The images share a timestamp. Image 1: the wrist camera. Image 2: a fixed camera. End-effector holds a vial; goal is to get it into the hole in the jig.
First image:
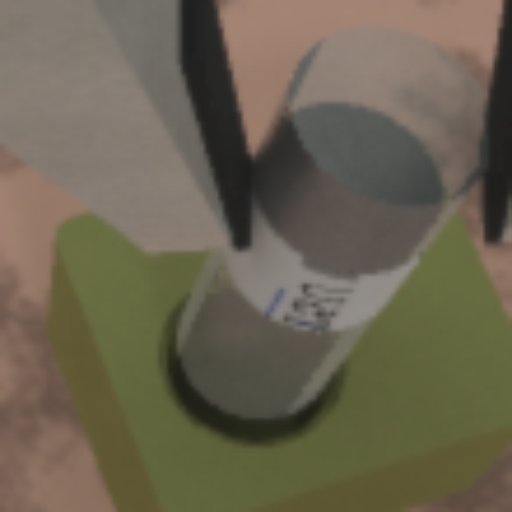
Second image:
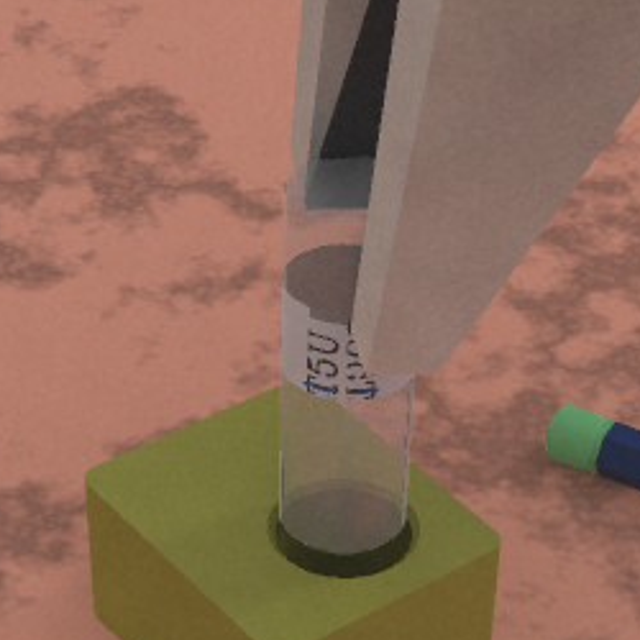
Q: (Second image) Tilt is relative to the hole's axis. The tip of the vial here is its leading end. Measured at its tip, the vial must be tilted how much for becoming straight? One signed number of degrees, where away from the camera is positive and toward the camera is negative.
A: +4°
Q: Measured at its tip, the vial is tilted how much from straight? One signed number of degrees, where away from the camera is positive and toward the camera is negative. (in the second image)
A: -4°
